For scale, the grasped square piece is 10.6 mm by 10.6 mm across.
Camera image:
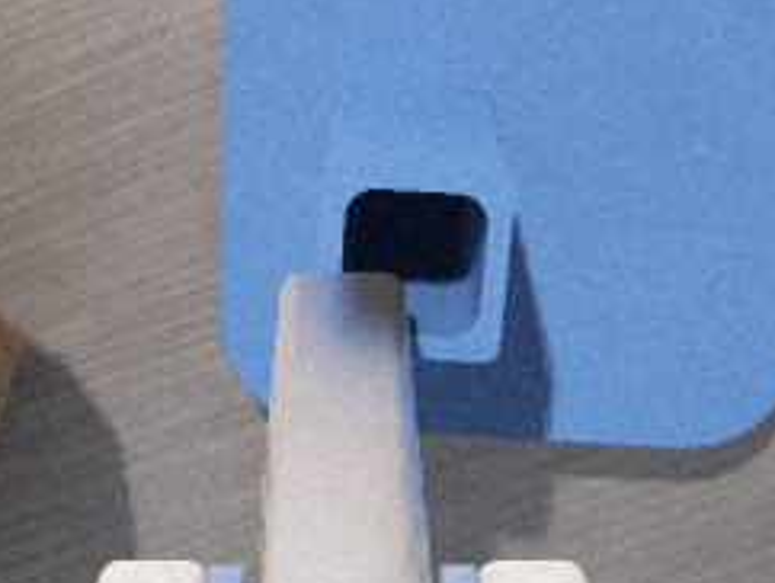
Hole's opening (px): (412, 264)
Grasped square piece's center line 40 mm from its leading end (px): (342, 538)
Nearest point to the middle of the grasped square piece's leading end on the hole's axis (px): (412, 266)
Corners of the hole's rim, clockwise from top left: (345, 186), (491, 195), (477, 339), (337, 330)
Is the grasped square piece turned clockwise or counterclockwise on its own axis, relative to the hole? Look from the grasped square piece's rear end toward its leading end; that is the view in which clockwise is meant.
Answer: Counterclockwise
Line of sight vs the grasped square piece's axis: 20 degrees
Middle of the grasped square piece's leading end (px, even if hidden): (342, 331)
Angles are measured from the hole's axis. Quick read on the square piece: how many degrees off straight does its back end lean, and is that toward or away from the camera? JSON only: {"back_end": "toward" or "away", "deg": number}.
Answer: {"back_end": "away", "deg": 3}
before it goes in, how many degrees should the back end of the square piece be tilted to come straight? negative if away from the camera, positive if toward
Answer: +3°
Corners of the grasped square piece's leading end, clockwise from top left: (286, 276), (399, 276), (397, 384), (288, 384)
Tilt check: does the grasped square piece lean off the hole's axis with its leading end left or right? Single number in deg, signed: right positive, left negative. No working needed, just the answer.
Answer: -1
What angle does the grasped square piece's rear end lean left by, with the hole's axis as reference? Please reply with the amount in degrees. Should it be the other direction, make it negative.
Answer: -1
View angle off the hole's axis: 14 degrees
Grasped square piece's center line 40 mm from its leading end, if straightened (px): (329, 504)
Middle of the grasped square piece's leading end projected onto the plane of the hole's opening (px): (342, 329)
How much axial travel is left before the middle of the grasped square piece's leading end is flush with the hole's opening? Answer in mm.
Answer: Can't tell exactly from nearly end-on: probably 0 to 11 mm. A side view would help.
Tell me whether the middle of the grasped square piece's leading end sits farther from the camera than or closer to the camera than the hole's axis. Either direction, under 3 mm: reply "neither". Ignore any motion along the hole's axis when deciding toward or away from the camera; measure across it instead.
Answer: Farther
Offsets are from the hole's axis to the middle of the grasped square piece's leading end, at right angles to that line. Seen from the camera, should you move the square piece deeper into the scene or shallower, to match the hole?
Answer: Shallower
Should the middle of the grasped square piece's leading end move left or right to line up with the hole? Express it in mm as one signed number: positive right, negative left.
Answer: 5.9
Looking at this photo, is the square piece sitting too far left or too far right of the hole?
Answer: It's sitting too far left.
